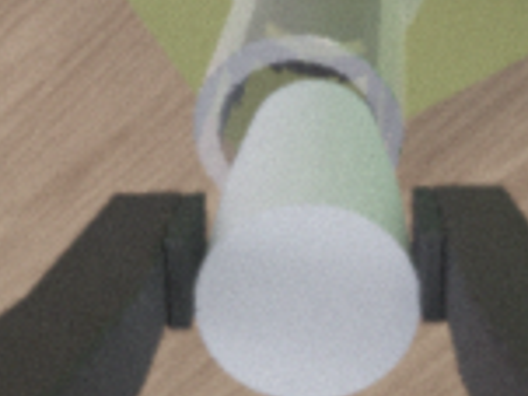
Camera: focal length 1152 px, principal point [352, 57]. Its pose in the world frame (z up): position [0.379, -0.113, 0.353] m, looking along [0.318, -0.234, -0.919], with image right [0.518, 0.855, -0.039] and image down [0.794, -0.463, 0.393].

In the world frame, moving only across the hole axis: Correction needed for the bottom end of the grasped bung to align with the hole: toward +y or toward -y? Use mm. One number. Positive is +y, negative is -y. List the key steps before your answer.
Move to the right ≈ -2.4 mm, along [0.65, 0.76, 0.00]
Move further from the camera ≈ -0.1 mm, along [0.76, -0.65, 0.00]
y: -2.4 × 0.76 + -0.1 × -0.65 = -1.8 mm
So: -1.8

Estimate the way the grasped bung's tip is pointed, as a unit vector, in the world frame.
[0.03, -0.08, -1.00]

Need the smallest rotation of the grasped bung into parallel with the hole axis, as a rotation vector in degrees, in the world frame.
[5, 2, 0]

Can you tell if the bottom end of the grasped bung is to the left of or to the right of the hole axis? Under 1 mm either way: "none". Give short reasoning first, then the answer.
Tip at [314, 140], hole at [297, 134]
Gap along the axis ≈ 0.9 mm
Pushed straight in, it lands at [314, 137]
Its miss has a component of 17.4 px to the right
Scale that way ≈ 7.29 px/mm
Offset = 17.4 / 7.29 = 2.4 mm
So: right

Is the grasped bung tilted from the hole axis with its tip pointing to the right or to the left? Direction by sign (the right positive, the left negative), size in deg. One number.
-2

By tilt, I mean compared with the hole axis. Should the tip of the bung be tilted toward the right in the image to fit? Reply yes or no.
yes

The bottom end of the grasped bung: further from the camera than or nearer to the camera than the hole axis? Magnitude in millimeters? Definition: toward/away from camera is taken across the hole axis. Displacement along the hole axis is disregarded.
further, 0.1 mm

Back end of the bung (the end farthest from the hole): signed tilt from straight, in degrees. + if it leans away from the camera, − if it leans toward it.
-4°

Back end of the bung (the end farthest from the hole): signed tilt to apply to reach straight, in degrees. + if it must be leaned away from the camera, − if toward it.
4°
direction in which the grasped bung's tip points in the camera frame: [-0.02, -0.33, 0.94]
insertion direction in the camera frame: [0.04, -0.39, 0.92]
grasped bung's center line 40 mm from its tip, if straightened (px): [287, 317]
